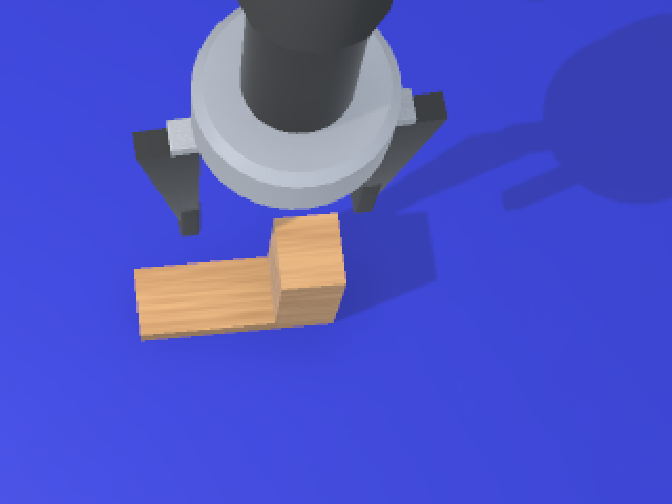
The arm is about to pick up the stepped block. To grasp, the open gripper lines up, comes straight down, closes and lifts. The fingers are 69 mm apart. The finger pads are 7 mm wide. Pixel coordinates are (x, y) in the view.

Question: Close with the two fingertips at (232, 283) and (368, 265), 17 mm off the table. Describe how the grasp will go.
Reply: It's held firmly, and lifts cleanly.
